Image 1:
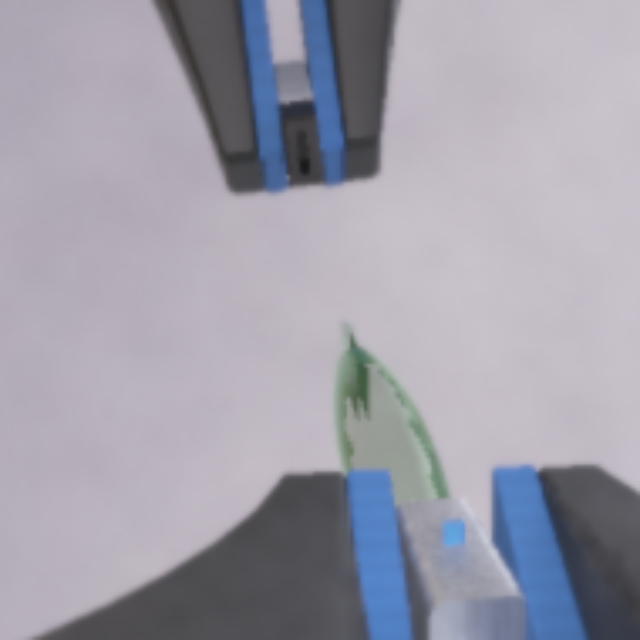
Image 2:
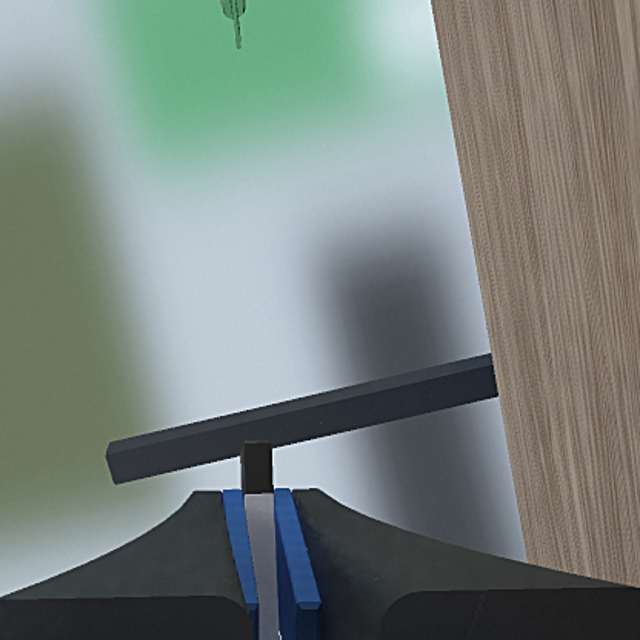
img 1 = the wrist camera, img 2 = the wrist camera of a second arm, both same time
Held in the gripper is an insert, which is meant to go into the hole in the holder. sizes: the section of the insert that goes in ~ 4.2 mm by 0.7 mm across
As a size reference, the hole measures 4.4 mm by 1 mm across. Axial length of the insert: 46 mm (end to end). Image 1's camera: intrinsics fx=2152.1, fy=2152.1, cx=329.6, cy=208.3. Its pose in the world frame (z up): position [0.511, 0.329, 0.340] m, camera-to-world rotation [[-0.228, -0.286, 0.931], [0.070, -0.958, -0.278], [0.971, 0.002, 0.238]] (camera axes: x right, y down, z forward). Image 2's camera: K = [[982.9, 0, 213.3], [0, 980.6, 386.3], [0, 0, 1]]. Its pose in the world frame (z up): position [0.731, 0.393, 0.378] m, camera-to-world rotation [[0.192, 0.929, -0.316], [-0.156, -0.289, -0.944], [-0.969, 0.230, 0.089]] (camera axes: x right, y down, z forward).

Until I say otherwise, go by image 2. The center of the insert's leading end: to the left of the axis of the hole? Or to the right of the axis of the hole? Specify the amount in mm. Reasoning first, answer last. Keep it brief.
Leading end at (238, 39), hole at (255, 446)
Gap along the axis ≈ 56.9 mm
Pushed straight in, it lands at (252, 444)
Its miss has a component of 3.1 px left
Scale that way ≈ 8.35 px/mm
Offset = 3.1 / 8.35 = 0.4 mm
Answer: 0.4 mm left
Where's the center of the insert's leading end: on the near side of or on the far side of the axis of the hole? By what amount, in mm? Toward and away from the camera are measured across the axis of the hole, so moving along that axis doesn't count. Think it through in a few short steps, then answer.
Image 2: leading end at (238, 39), hole at (255, 446)
Image 1: leading end at (345, 348), hole at (303, 152)
Let g be the gap along the axis, d the offset away from image 2's camera, and s the offset to the right in image 2
s ≈ -0.4 mm
In image 2 it looks 55.6 mm out along the axis: 0.97 g - 0.24 d = 55.6
In image 1 it looks 13.7 mm out along the axis: 0.26 g + 0.96 d - 0.12 s = 13.7
Solving: g = 57.0 mm, d = -1.2 mm
Answer: 1.2 mm to the near side
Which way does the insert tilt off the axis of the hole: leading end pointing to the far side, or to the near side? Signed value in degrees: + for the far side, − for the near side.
-2
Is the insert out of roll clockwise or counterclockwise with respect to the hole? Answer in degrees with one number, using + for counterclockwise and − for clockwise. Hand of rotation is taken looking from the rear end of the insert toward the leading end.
-5
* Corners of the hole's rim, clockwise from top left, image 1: (295, 130), (305, 129), (310, 173), (300, 175)
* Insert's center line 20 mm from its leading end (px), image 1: (392, 474)
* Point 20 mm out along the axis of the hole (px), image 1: (313, 212)
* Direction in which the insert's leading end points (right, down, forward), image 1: [-0.13, -0.31, 0.94]
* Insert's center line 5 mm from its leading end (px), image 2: (234, 10)
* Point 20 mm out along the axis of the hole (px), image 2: (249, 293)
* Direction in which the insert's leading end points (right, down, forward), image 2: [0.10, 0.94, -0.34]
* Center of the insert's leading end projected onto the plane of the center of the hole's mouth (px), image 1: (306, 139)
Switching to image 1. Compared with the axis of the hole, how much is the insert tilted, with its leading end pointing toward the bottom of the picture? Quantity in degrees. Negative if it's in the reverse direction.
-2
